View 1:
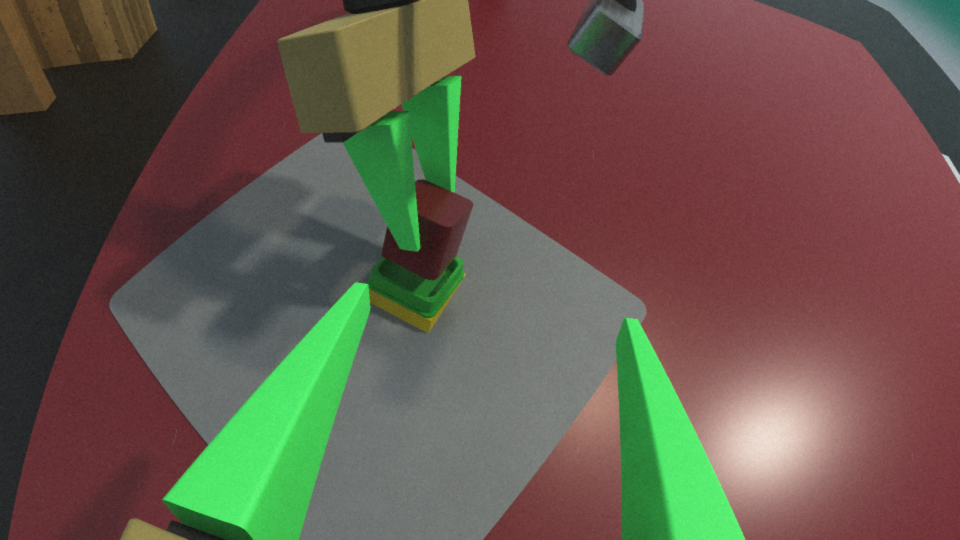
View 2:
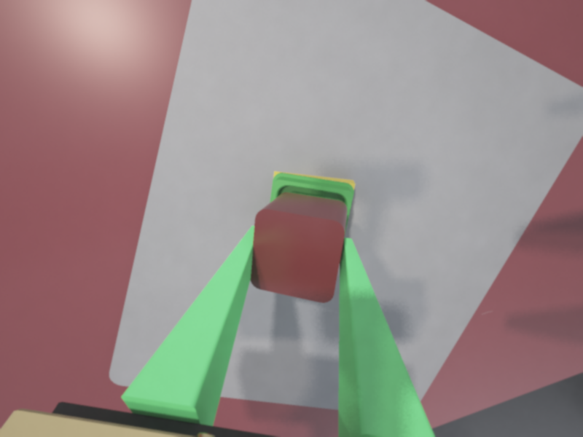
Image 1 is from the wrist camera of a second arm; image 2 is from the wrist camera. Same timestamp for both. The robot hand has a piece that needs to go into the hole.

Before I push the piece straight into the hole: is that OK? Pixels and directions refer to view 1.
No. Swing the piece's tail end 5° left and 6° to the near side, pivoting on its leading end. Shift the piece 0.7 mm to the far side. Then slide it straight in.
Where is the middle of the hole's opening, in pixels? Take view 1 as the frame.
(418, 266)
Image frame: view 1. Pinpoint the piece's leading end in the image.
(420, 253)
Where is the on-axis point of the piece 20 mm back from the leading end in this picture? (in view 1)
(426, 228)
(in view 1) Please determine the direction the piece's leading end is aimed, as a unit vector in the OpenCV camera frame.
[-0.28, 0.76, 0.59]
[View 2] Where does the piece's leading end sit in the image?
(308, 229)
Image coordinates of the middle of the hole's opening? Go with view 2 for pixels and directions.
(307, 222)
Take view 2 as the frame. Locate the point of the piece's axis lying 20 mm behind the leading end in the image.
(302, 241)
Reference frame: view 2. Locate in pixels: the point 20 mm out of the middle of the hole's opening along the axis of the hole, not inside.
(306, 234)
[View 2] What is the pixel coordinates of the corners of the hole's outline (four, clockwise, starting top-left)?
(278, 184), (348, 195), (334, 258), (270, 247)
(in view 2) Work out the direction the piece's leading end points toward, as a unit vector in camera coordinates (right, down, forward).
[0.21, -0.25, 0.95]
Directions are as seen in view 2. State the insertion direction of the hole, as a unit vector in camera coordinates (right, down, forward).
[0.08, -0.30, 0.95]
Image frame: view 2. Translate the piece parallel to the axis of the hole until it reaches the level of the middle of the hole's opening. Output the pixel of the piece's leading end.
(308, 222)
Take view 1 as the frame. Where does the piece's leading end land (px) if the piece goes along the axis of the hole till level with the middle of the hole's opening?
(417, 266)
